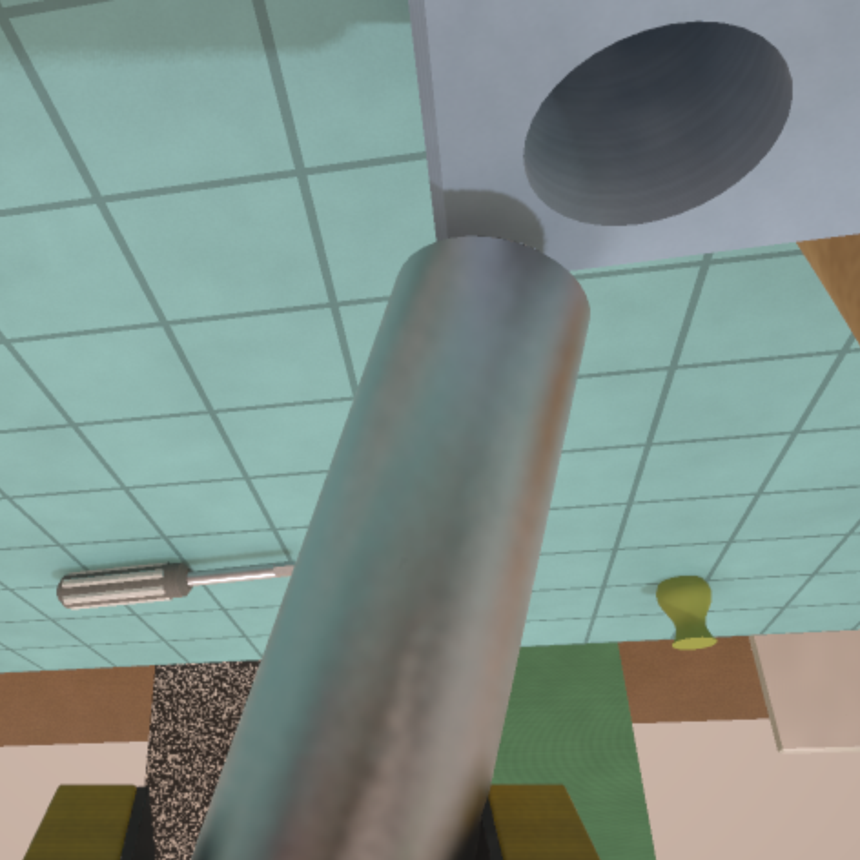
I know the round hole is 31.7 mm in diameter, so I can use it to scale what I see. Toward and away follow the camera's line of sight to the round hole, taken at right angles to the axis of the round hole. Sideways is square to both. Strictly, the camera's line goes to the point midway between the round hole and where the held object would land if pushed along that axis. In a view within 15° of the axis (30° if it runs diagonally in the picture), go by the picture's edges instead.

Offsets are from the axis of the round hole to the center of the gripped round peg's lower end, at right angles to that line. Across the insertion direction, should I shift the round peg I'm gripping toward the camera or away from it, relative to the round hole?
I should shift it toward the camera.
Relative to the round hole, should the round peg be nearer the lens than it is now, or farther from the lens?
Nearer
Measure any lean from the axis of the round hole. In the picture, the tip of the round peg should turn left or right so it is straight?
left
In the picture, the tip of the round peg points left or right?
right
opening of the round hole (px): (652,136)
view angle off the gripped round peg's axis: 50.6°
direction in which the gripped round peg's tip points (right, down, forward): [0.31, -0.83, 0.46]
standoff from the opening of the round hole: 6.7 mm
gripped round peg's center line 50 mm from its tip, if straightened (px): (537,636)
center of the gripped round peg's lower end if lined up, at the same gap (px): (663,174)
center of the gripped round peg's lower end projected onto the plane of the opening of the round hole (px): (488,260)
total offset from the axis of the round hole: 28.3 mm
